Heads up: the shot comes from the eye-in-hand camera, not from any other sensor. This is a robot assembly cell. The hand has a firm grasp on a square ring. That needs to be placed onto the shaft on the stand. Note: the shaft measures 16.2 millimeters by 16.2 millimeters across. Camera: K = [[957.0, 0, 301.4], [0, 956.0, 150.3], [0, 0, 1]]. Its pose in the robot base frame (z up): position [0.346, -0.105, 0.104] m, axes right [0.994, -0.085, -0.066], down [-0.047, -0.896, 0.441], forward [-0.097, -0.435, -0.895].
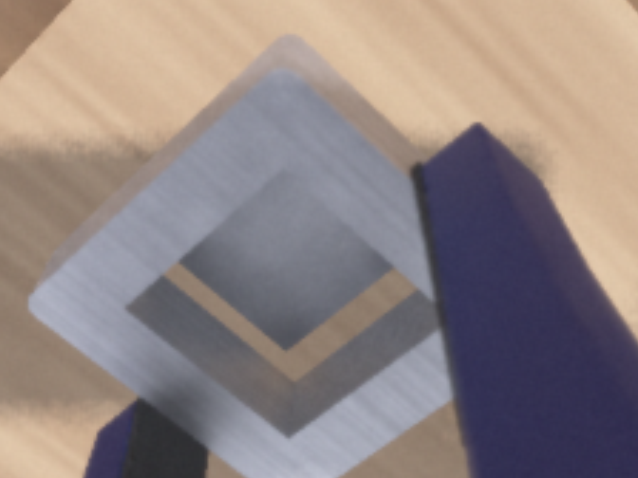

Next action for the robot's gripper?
It's lined up and straight, so slide it straight on.
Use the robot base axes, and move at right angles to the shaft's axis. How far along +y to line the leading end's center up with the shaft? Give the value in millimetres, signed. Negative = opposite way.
0.4
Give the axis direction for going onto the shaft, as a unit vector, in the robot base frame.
[0.00, 0.00, -1.00]
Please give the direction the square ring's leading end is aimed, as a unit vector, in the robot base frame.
[0.00, 0.01, -1.00]
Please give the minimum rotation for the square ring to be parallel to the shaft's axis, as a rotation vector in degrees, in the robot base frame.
[0, 0, 0]
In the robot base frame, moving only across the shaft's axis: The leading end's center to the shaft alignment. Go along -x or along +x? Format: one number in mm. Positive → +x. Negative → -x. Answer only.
-0.9
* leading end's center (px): (293, 262)
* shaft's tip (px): (284, 250)
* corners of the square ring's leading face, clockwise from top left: (47, 255), (290, 24), (546, 270), (295, 451)
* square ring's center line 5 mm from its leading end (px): (289, 295)
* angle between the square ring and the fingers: 5 degrees
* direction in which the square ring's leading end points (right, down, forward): [0.06, -0.45, 0.89]
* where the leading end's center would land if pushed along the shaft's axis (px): (294, 253)
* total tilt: 0 degrees
